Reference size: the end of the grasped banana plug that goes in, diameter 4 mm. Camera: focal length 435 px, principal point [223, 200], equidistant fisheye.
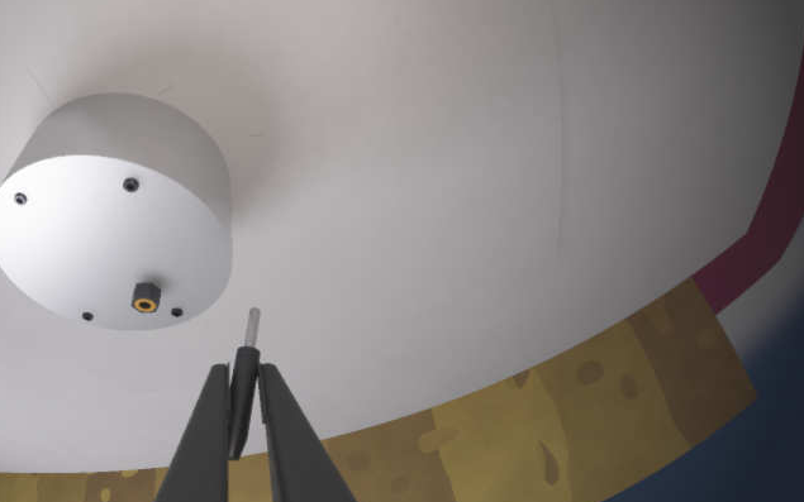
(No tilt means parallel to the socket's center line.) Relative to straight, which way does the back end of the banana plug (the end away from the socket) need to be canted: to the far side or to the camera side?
Camera side
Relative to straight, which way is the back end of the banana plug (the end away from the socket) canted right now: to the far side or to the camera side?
Far side
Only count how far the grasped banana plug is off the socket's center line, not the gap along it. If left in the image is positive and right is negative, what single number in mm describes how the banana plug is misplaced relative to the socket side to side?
-40 mm
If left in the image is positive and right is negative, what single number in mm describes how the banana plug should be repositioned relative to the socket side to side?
+40 mm
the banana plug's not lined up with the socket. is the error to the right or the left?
to the right
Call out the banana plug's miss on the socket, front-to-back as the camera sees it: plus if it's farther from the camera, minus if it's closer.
-3 mm
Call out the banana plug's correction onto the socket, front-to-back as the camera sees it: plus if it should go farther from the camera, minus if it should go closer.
+3 mm
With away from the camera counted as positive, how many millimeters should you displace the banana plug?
3 mm
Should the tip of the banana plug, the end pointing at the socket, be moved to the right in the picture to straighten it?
No
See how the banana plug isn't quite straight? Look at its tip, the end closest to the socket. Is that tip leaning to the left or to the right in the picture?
Right
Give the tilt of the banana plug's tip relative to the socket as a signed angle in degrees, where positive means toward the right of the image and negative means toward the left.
+10°
